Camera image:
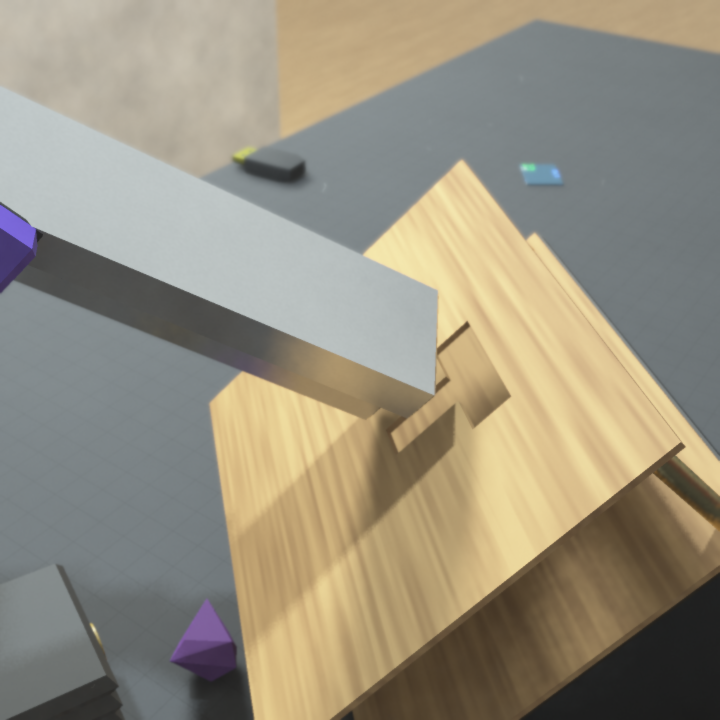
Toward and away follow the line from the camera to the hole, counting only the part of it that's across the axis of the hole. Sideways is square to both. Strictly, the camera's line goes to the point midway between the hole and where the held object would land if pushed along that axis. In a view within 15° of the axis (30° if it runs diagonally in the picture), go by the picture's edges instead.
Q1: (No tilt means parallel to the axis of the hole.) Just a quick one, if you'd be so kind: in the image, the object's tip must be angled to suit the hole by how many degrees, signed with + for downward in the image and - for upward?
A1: +14°
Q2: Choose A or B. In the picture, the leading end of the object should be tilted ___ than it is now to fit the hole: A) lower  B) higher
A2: A
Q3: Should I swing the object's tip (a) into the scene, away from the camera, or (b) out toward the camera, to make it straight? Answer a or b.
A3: a
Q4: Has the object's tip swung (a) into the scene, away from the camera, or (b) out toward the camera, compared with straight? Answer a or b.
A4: b
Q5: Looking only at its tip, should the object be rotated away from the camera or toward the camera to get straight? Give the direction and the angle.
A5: Away from the camera, 11°
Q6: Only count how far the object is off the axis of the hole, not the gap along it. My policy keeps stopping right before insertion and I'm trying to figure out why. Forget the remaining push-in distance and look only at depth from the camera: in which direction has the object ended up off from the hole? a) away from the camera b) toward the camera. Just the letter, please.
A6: a
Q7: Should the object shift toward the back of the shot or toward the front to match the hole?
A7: Toward the front
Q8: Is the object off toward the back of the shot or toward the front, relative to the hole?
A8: Toward the back
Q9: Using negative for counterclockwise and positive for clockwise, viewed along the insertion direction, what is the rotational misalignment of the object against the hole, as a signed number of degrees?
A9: +24°
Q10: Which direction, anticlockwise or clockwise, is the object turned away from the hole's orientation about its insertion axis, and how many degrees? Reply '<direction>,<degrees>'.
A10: clockwise,24
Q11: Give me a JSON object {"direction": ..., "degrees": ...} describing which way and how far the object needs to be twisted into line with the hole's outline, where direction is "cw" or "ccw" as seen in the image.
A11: {"direction": "ccw", "degrees": 24}
